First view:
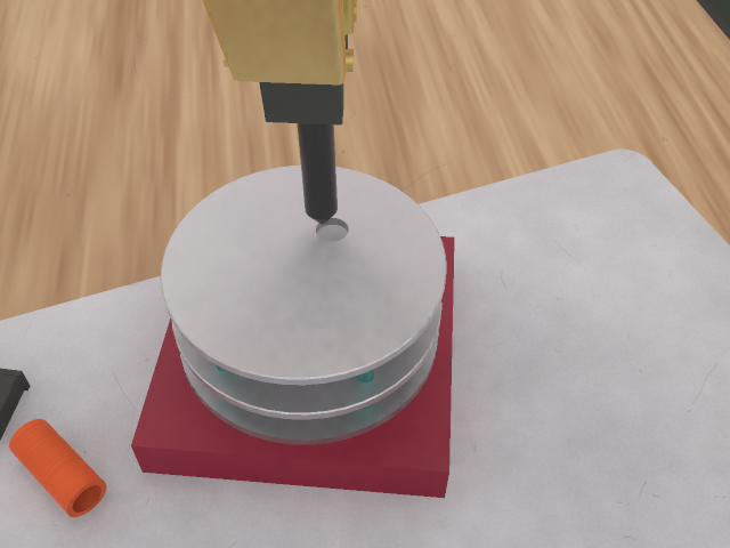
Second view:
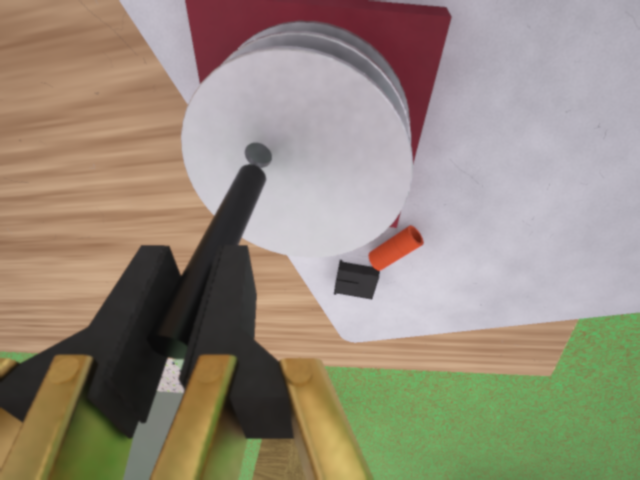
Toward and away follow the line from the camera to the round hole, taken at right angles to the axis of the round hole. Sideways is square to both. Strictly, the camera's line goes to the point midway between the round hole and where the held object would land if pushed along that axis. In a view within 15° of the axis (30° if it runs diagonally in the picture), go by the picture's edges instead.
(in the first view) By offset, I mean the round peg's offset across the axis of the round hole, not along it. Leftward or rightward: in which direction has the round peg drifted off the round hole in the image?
Leftward

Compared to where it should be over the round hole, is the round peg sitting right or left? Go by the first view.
left

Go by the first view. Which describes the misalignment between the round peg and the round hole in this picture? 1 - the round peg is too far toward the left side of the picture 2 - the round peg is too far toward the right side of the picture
1
